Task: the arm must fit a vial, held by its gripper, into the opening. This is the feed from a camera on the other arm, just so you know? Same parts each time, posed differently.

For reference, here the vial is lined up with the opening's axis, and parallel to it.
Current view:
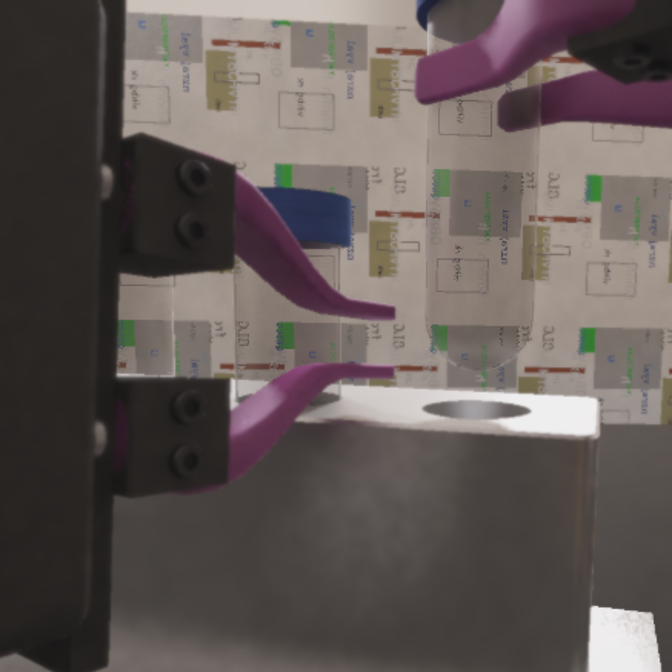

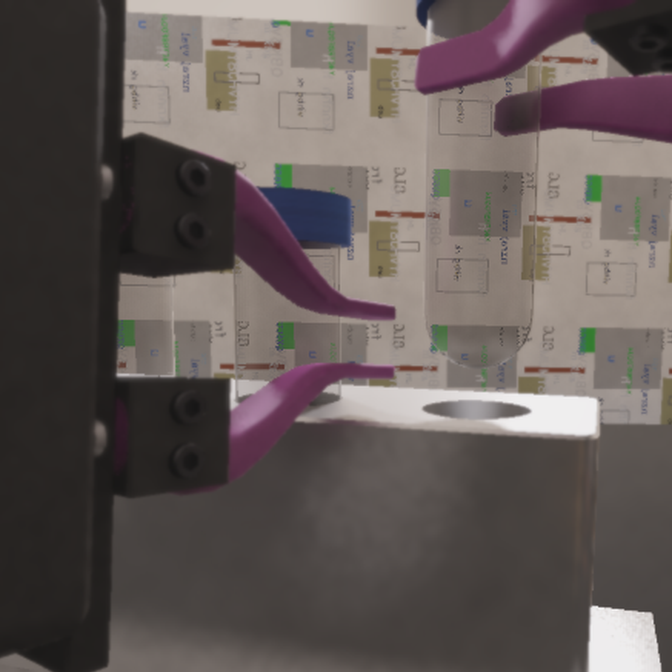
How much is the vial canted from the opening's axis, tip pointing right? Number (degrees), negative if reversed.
0
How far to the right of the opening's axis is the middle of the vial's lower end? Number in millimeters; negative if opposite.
-0.1
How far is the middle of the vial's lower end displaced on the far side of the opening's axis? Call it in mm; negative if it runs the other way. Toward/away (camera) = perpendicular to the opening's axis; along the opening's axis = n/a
-0.1
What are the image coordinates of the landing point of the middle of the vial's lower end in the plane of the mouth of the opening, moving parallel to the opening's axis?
(476, 409)

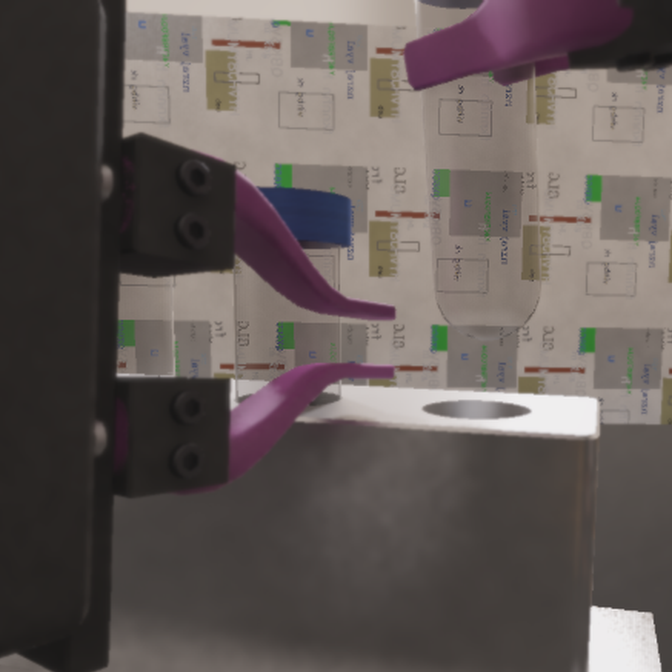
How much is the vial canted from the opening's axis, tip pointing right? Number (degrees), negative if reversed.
+4
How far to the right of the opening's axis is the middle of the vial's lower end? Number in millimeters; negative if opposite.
+2.8
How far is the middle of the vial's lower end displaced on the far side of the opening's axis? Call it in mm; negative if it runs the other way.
+3.7
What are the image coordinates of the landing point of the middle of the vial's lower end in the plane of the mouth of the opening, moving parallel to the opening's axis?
(488, 406)

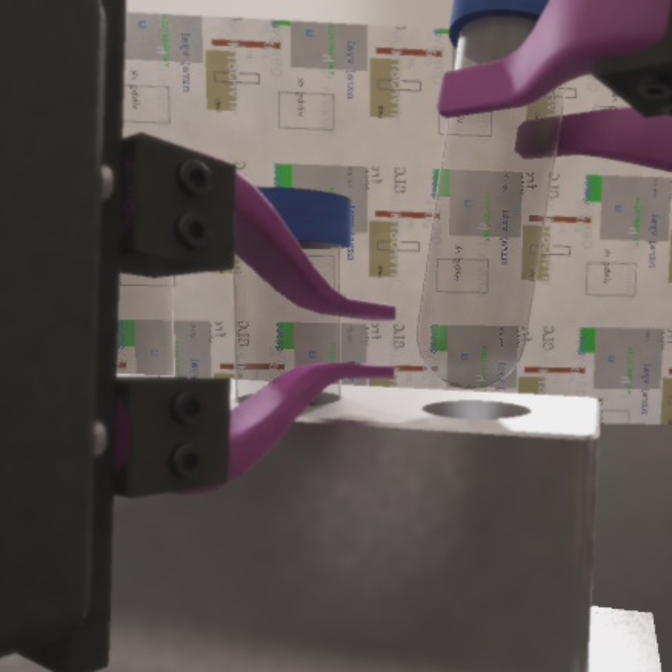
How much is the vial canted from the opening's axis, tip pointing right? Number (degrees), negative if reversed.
-8
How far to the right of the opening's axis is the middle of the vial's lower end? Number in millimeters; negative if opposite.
-3.5
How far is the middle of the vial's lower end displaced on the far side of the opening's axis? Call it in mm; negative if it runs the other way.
-3.1
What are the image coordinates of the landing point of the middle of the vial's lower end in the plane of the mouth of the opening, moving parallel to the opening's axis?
(462, 411)

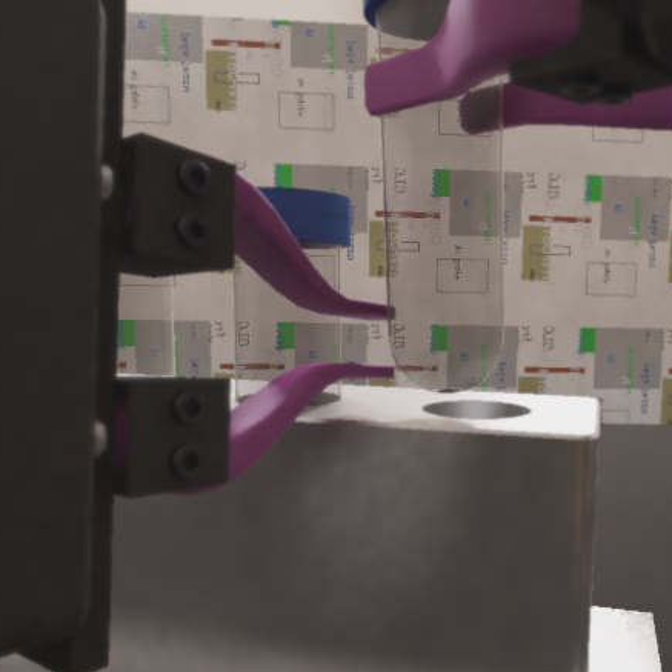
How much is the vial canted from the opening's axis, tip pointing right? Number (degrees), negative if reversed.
+2
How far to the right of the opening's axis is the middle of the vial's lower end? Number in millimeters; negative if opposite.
-7.0
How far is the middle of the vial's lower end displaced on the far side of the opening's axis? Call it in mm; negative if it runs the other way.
-7.3
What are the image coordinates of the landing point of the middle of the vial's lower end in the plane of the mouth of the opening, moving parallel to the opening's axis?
(447, 414)

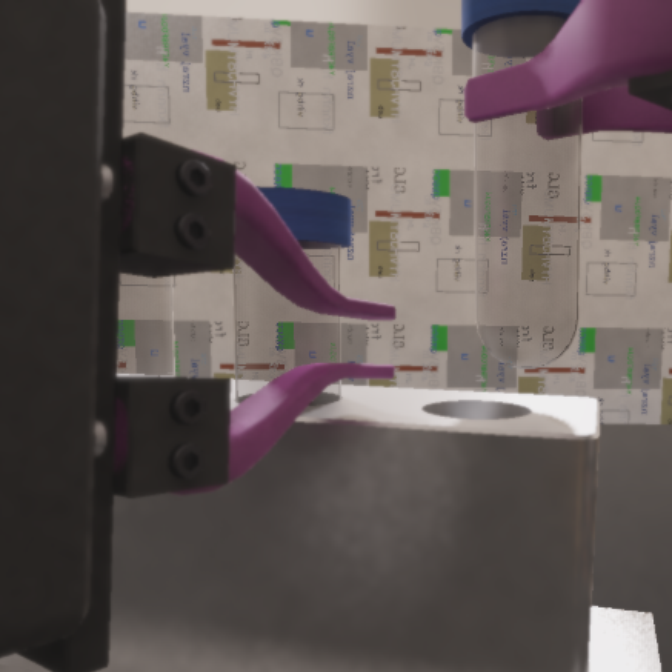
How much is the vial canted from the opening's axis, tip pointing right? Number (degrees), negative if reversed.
+2
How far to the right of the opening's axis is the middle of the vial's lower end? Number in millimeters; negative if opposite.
+12.2
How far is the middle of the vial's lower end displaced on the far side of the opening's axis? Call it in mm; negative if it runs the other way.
+11.6
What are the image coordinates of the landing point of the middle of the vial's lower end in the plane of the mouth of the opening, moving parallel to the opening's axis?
(525, 402)
